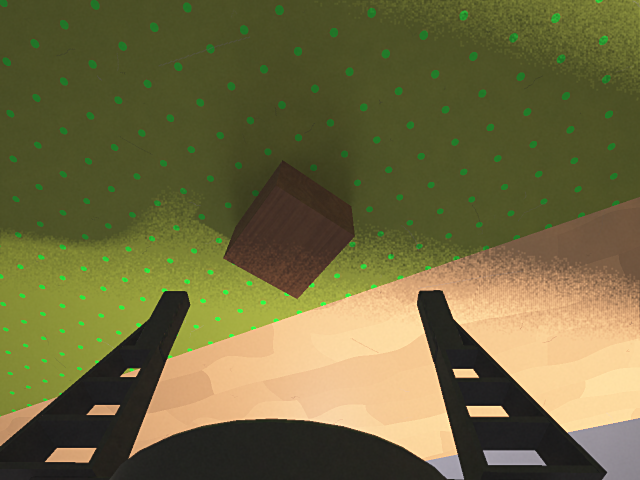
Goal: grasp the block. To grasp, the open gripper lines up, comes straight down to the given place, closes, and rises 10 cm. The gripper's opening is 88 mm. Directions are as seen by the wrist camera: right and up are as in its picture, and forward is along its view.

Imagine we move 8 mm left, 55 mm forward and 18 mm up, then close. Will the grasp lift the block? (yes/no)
no

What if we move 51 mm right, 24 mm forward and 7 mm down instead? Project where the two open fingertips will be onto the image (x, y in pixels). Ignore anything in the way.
(320, 306) and (518, 306)

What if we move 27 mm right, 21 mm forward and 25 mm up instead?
(266, 235) and (467, 233)

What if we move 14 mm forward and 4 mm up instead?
(200, 282) and (409, 282)

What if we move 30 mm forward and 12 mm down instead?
(211, 314) and (400, 314)

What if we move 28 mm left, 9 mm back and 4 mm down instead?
(104, 311) and (346, 310)

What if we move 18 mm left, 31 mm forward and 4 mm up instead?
(172, 280) and (360, 279)
